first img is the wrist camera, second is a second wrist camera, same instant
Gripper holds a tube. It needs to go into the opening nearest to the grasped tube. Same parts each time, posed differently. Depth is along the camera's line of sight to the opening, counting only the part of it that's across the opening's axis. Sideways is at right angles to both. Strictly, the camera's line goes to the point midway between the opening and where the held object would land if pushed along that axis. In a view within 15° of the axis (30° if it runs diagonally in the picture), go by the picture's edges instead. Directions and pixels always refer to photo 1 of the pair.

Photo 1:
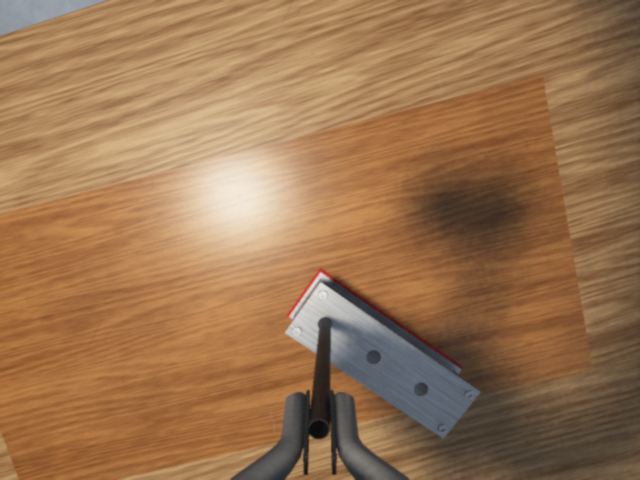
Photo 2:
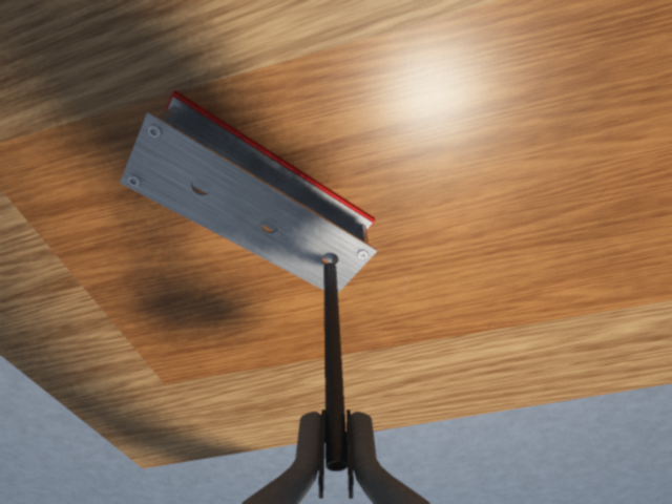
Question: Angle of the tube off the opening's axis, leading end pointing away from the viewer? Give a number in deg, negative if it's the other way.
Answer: 1
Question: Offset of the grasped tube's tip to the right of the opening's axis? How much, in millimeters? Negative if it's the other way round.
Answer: 0.1
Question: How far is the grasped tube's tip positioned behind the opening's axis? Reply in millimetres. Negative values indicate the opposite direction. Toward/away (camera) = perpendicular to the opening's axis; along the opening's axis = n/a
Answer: -2.1
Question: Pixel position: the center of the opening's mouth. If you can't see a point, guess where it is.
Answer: (325, 324)

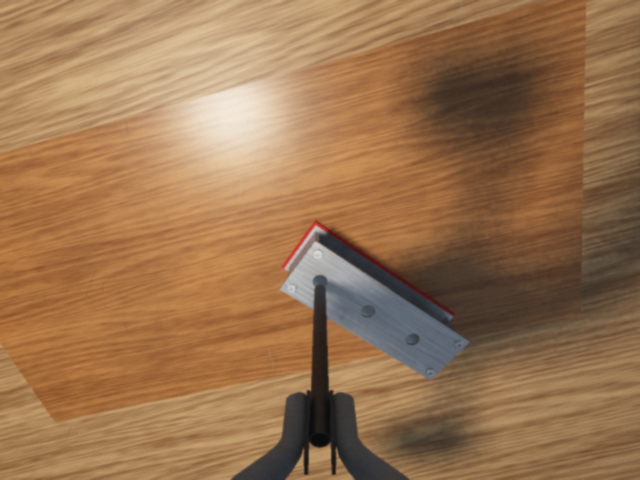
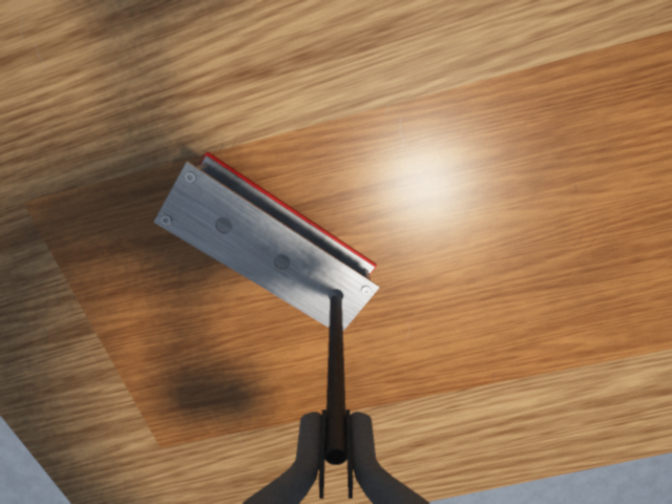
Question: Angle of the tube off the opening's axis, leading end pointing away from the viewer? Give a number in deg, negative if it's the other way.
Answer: 0
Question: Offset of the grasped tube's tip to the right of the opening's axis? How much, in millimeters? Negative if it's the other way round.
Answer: 0.0
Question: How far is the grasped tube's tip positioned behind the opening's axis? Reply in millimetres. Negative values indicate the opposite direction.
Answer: 1.1
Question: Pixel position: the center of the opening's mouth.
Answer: (320, 281)

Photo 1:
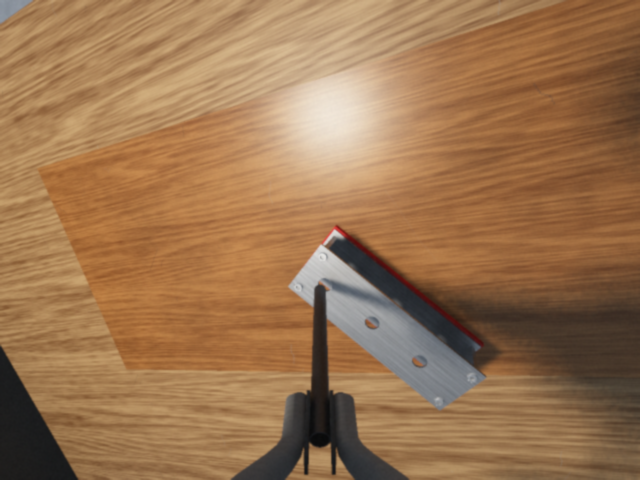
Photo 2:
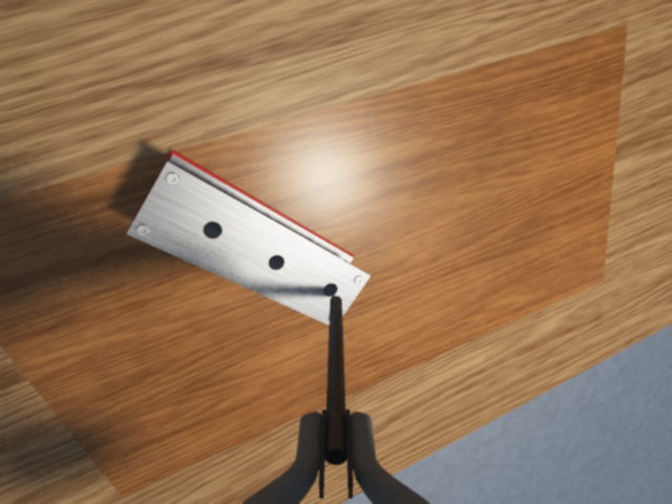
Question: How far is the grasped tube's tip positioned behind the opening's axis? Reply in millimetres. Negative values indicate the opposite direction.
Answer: -1.6
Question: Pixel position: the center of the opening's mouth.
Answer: (325, 284)

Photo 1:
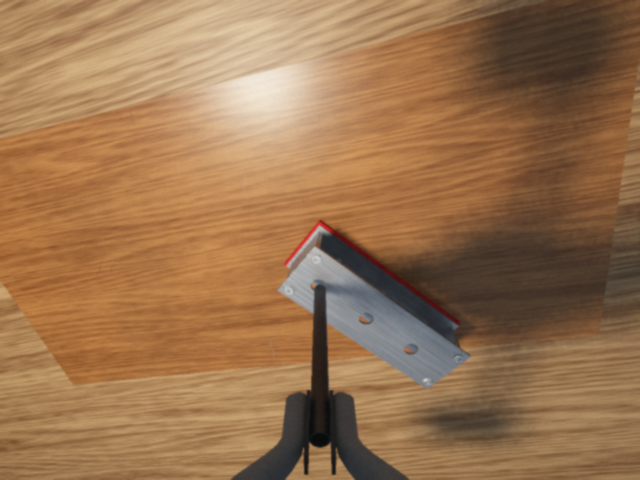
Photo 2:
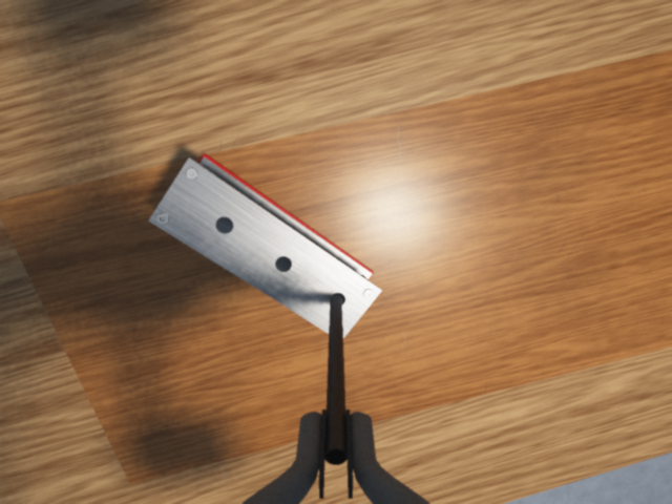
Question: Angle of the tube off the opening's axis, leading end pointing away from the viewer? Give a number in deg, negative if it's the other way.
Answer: 6
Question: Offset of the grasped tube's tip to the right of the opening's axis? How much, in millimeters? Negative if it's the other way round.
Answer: 1.4
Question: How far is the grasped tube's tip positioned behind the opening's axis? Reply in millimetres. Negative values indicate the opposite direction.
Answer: 0.4
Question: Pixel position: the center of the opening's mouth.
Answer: (318, 285)
